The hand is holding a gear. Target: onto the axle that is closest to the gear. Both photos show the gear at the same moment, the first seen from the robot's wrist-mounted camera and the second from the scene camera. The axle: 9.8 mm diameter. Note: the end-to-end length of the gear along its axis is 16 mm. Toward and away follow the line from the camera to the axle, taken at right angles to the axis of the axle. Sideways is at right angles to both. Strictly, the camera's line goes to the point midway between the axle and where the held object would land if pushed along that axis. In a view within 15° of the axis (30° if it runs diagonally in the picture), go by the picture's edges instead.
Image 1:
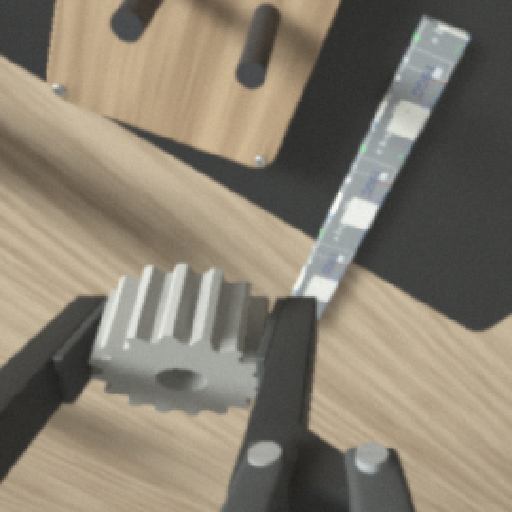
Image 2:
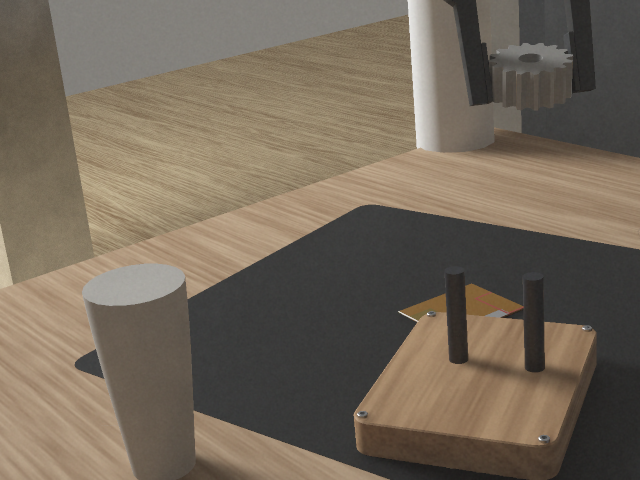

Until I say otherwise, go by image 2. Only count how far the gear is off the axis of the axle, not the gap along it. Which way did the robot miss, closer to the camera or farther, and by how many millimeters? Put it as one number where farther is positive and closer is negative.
-11.0 mm
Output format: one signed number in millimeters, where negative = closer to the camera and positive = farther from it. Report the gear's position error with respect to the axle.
-11.0
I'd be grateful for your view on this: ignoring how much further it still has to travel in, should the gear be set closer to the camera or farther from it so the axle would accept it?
farther
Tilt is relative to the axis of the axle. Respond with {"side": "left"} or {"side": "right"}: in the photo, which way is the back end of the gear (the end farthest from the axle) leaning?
{"side": "right"}
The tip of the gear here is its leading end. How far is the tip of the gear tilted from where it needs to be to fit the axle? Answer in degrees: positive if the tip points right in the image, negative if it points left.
-2°
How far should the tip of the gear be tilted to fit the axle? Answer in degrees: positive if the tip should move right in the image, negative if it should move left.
+2°
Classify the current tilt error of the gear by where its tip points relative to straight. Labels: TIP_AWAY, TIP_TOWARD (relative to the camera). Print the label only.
TIP_AWAY
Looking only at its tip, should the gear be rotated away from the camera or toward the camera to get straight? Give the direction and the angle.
Toward the camera, 10°
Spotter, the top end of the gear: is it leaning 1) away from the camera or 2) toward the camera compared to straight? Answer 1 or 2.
2
